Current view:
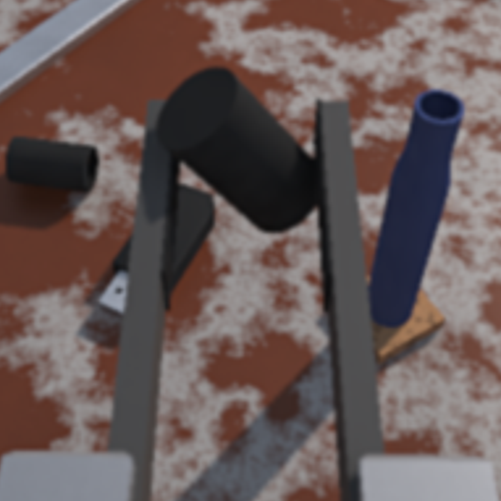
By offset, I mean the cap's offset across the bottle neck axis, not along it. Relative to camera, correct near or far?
Far
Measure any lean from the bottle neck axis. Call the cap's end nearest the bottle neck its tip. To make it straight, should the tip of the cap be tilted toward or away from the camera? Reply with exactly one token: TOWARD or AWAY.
TOWARD
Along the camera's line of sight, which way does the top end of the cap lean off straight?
Toward the camera
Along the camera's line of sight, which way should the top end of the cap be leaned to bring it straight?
Away from the camera
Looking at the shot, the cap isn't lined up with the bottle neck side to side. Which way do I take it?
Right
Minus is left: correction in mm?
24.6 mm
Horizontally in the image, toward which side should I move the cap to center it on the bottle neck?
The right.
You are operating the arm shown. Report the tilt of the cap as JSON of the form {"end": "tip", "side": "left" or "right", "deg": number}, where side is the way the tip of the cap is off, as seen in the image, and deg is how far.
{"end": "tip", "side": "right", "deg": 33}
